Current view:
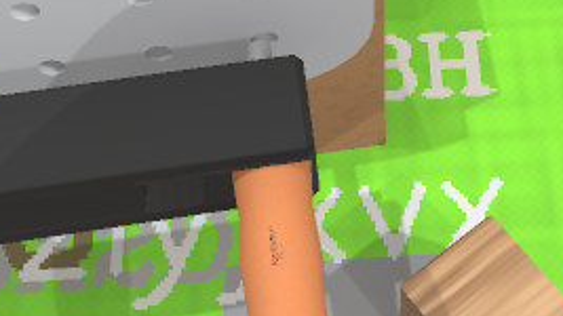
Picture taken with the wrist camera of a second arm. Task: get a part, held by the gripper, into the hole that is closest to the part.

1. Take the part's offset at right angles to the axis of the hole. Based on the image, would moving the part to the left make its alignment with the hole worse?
Yes
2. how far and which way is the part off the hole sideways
1.1 mm left
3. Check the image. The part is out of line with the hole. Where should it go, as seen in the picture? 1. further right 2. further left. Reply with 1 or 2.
1
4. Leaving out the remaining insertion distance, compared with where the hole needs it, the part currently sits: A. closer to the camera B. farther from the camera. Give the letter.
B
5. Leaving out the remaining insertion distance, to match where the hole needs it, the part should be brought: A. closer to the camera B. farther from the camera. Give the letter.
A
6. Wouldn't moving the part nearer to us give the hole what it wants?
Yes
